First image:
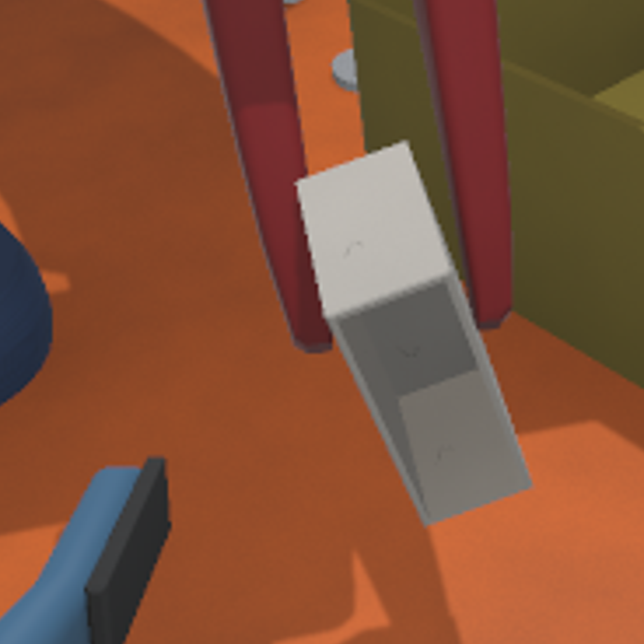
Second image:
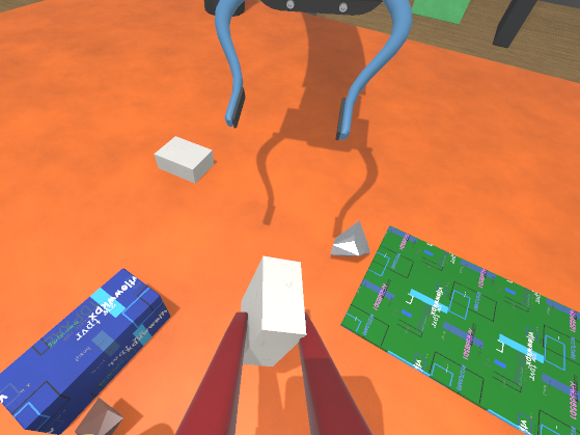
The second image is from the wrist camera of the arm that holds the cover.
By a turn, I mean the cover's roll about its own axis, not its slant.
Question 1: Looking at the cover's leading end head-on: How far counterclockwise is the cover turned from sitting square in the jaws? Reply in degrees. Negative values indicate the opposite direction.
16
